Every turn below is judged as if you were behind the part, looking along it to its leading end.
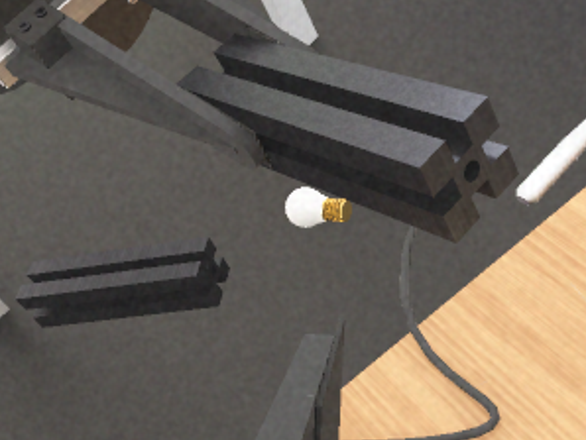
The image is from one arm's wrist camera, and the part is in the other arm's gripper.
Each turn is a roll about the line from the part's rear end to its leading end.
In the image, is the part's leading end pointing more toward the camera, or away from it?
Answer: toward
